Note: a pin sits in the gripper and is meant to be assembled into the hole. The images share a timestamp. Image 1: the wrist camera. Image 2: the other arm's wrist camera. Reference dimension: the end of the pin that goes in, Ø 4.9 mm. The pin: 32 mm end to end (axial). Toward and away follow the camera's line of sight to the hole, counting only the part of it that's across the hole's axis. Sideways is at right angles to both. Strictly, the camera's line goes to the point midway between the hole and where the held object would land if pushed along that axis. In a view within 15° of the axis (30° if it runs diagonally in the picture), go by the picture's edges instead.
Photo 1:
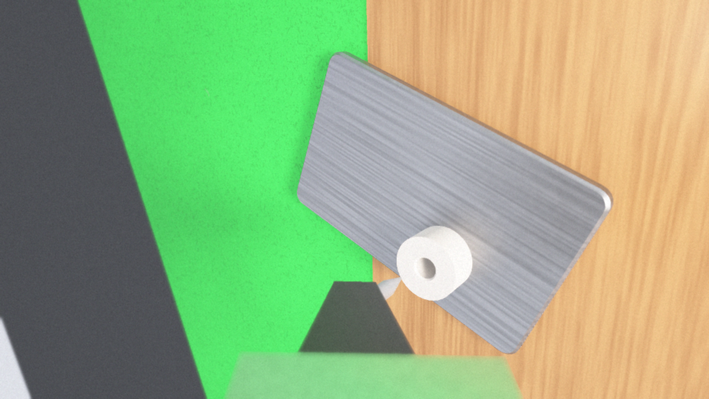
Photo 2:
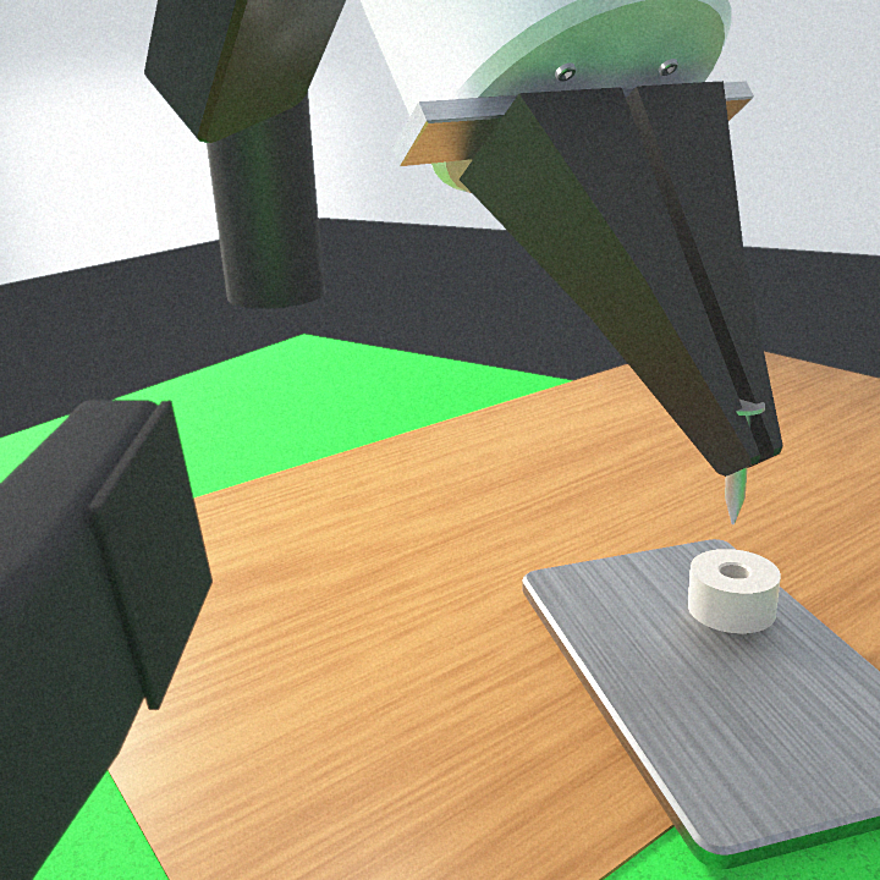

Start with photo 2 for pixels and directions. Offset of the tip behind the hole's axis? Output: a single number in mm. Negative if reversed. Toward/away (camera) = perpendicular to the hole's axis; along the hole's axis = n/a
-2
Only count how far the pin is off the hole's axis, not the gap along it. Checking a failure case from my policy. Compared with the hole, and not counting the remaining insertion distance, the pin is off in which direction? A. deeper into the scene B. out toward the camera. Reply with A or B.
B
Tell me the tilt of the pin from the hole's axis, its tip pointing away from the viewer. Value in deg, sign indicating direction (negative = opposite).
-1
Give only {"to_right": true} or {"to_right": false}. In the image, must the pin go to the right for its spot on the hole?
{"to_right": true}
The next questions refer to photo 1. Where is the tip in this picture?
(400, 278)
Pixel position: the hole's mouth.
(424, 268)
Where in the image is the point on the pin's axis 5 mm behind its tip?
(391, 284)
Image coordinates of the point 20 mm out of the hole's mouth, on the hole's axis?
(390, 293)
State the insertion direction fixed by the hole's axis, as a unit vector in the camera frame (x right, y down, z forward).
[0.62, -0.26, 0.74]
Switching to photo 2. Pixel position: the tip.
(733, 524)
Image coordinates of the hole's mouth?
(735, 570)
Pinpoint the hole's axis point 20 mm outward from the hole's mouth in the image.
(741, 500)
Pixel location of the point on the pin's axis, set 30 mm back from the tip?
(740, 411)
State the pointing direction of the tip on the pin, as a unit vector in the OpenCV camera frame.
[0.06, 0.93, 0.36]
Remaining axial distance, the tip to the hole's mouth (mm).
14 mm
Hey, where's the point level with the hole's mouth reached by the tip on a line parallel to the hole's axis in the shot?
(728, 573)
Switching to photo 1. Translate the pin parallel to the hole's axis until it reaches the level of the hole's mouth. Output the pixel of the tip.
(425, 261)
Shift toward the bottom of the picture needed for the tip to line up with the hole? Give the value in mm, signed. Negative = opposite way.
2
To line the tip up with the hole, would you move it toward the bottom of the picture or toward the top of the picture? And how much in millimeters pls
down, 2 mm
